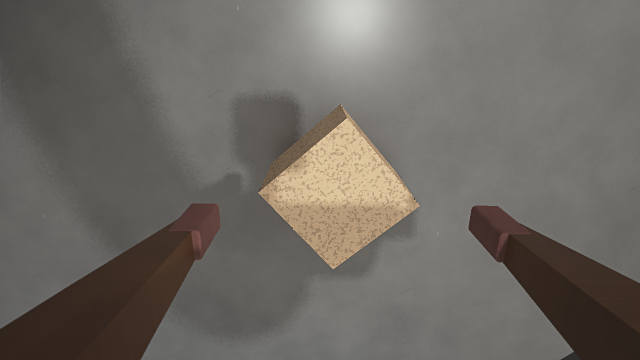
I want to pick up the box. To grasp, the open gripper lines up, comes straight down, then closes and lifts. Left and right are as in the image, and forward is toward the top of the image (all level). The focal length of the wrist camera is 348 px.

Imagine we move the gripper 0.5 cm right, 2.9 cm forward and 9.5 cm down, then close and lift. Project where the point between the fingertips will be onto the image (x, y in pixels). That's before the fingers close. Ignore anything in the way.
[342, 104]

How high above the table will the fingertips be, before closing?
3.1 cm

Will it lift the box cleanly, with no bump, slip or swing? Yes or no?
No
